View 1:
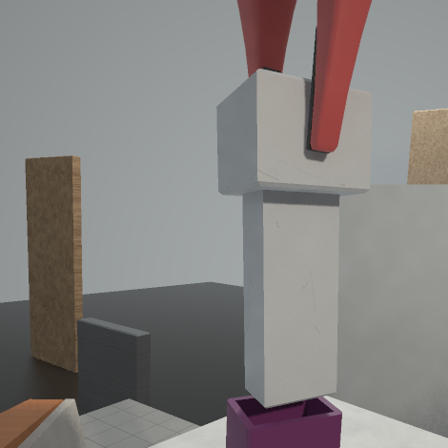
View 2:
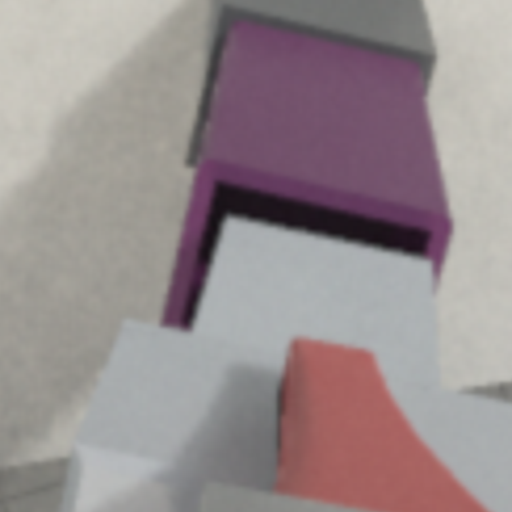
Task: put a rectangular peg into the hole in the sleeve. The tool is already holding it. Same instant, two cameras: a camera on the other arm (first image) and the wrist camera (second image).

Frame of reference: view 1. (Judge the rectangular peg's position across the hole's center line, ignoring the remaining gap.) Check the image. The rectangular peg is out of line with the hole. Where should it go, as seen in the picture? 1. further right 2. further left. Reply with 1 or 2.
2
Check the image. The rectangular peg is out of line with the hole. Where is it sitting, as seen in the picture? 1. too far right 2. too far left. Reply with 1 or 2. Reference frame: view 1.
1
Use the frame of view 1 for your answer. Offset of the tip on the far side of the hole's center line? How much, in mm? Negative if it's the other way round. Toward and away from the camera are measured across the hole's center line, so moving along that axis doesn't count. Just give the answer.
0
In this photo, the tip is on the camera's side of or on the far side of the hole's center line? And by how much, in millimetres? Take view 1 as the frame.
0 mm
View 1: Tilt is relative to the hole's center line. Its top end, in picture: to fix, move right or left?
right
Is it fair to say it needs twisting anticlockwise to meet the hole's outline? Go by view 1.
No
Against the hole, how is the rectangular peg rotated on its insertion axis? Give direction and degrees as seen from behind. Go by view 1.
Anticlockwise 1.9°
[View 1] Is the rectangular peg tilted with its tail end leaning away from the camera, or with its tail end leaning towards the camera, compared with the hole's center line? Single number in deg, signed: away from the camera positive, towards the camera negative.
0.2
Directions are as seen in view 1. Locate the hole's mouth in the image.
[283, 406]
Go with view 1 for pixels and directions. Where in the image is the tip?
[290, 392]
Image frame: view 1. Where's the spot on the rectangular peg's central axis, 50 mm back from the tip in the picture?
[290, 227]
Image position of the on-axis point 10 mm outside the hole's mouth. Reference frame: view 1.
[285, 374]
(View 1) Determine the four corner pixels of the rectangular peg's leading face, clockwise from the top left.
[248, 391], [310, 379], [332, 394], [266, 408]
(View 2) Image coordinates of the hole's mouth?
[305, 278]
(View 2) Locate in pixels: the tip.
[315, 303]
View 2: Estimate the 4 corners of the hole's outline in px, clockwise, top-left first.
[215, 179], [432, 231], [392, 374], [179, 324]
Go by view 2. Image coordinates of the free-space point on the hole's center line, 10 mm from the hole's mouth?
[304, 309]
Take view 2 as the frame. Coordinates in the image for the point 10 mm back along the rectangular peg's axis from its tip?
[311, 334]
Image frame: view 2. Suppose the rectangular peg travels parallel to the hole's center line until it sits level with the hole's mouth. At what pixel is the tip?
[315, 289]
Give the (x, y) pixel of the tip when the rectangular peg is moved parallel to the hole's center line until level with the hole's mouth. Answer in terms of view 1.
[289, 406]
